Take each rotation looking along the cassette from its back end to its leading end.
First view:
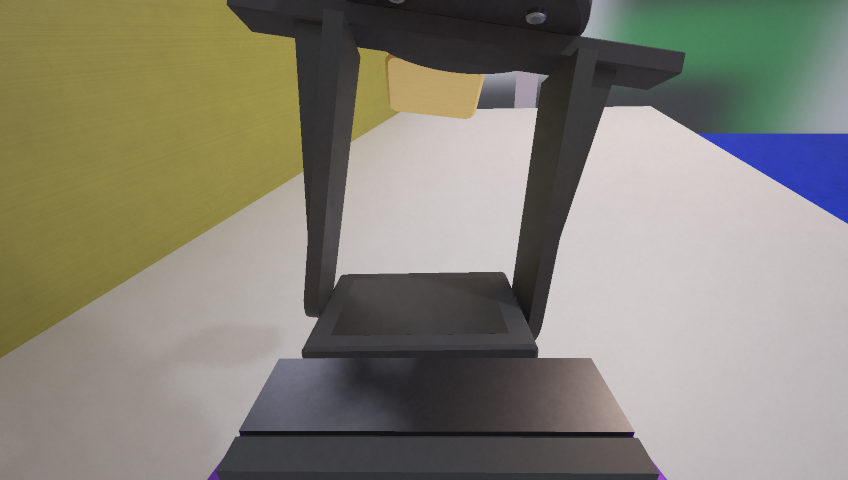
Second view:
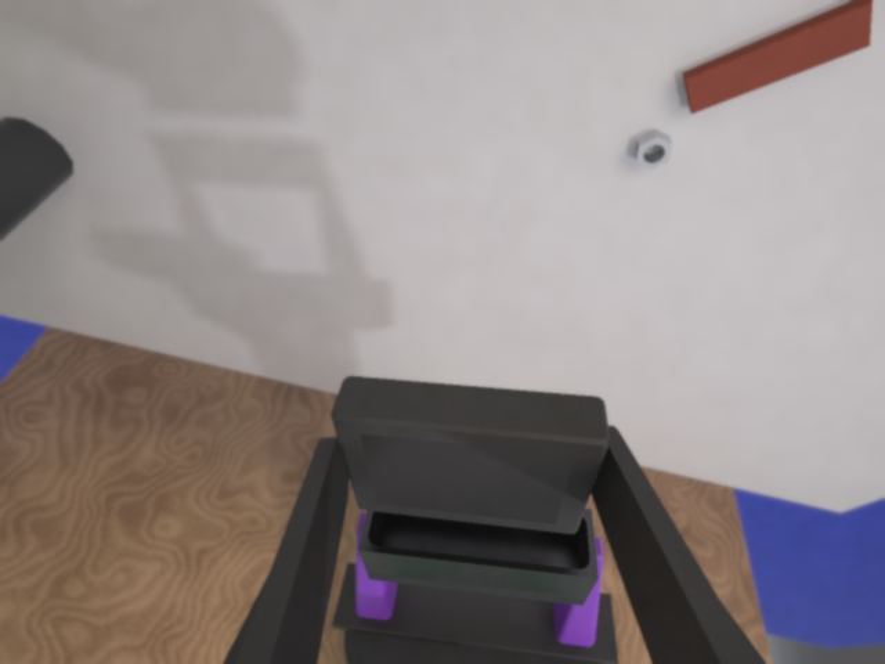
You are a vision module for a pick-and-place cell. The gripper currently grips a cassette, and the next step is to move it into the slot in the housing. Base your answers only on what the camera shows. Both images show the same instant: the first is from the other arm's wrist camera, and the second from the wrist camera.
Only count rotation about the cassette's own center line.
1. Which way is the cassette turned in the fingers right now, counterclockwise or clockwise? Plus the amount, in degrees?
clockwise, 9 deg
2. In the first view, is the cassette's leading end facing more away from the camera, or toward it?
toward
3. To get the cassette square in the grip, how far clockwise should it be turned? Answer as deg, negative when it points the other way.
-9
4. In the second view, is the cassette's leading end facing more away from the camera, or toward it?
away
